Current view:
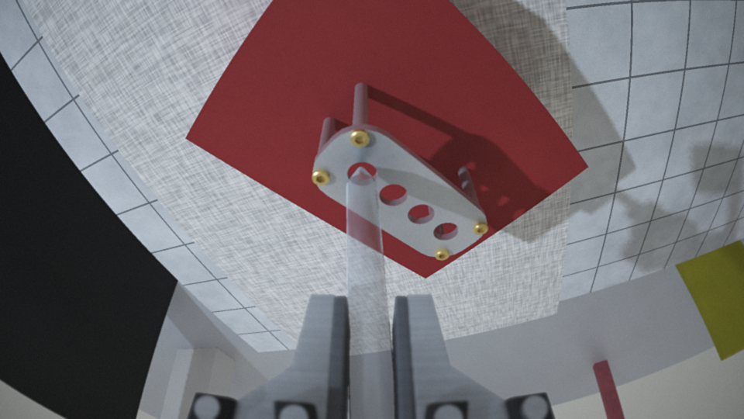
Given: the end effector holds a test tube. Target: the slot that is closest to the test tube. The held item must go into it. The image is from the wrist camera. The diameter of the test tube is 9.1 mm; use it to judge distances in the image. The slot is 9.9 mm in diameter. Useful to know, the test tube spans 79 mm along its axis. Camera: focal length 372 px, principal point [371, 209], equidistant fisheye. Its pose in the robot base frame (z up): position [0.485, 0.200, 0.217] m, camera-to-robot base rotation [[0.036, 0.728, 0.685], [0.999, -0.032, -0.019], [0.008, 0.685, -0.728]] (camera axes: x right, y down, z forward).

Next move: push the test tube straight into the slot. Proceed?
Not yet. Tilt the test tube's rear end 2° left, pivoting on its leading end. Shift the test tube 4.0 mm to the far side. Then slide it straight in.
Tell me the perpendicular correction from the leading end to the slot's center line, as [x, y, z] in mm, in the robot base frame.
[4.0, 0.2, 0.0]
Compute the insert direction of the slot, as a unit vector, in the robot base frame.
[0.00, 0.00, -1.00]
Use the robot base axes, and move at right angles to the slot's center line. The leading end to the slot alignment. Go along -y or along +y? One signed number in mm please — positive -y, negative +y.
-0.2
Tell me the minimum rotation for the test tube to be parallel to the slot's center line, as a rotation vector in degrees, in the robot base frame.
[2, 0, 0]
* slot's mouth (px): [362, 174]
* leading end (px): [361, 169]
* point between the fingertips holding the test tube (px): [371, 314]
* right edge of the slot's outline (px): [377, 174]
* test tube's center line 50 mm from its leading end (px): [367, 306]
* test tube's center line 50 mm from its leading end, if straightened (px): [358, 307]
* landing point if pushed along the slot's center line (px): [361, 164]
